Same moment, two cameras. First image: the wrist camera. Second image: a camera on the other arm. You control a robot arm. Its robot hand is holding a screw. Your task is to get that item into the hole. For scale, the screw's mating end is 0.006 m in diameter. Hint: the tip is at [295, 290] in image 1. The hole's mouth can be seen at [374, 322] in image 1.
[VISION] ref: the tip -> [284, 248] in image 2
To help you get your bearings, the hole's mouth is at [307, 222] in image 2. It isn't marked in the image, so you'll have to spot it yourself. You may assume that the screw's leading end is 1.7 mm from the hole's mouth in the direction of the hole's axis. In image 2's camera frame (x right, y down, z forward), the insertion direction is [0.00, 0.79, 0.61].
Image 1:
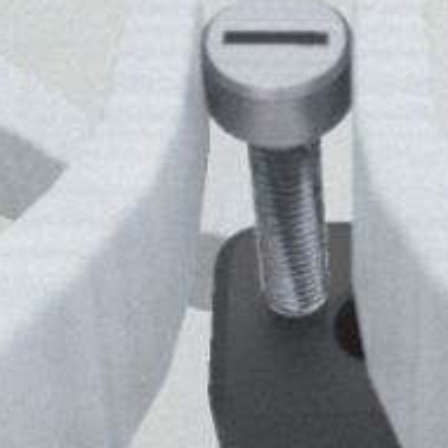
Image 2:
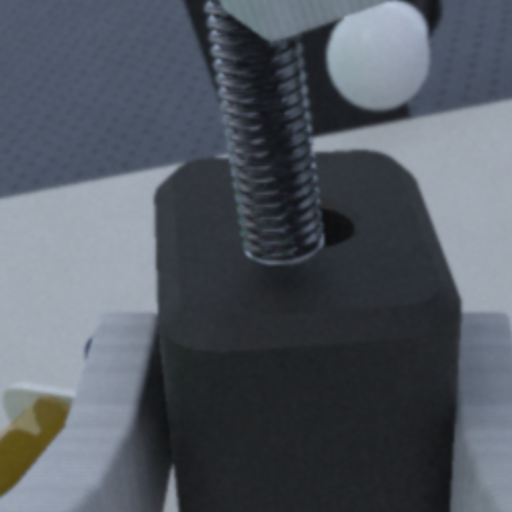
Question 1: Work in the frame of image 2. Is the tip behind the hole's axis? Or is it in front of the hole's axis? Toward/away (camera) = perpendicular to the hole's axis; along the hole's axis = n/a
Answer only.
In front
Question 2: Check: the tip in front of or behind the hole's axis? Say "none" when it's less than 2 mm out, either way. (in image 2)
In front
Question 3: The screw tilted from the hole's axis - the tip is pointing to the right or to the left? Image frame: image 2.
Right
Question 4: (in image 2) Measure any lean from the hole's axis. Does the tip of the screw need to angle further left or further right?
Further left
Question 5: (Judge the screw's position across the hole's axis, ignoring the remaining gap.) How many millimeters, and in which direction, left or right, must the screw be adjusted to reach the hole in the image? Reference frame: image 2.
2 mm, right
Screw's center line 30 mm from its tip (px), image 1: [276, 48]
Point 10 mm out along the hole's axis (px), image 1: [371, 261]
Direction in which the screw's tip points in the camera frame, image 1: [0.03, 0.68, 0.73]
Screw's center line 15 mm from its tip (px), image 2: [256, 47]
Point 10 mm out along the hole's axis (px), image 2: [304, 100]
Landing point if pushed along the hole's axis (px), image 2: [285, 268]
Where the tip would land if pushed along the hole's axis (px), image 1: [296, 300]
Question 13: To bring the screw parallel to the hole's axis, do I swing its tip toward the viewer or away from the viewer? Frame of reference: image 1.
Away
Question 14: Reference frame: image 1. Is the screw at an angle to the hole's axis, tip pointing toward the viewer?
Yes
